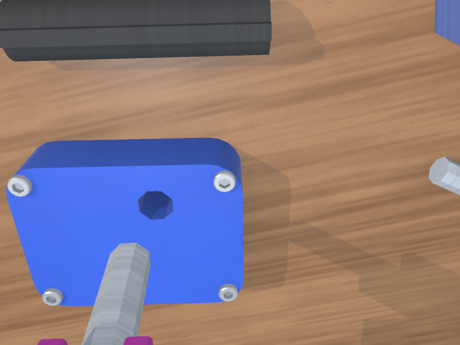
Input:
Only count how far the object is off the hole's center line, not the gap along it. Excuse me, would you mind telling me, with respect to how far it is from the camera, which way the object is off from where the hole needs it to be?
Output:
Too near the camera

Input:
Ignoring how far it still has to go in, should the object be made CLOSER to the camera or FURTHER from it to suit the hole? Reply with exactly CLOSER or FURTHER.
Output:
FURTHER

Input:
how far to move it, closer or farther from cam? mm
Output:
farther, 6.6 mm

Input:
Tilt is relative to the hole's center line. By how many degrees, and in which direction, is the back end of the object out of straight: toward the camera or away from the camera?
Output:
3°, toward the camera

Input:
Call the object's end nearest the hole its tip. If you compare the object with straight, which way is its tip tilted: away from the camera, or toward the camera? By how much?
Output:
Away from the camera, 3 degrees

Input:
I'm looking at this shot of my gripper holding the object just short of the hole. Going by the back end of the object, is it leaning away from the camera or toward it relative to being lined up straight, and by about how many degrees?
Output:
Toward the camera, 3°

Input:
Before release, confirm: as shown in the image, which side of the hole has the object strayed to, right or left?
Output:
Left

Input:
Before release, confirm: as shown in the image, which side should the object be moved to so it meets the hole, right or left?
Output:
Right

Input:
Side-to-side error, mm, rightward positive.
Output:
-2.7 mm

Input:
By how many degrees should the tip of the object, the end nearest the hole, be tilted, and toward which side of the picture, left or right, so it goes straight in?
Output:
2° to the right
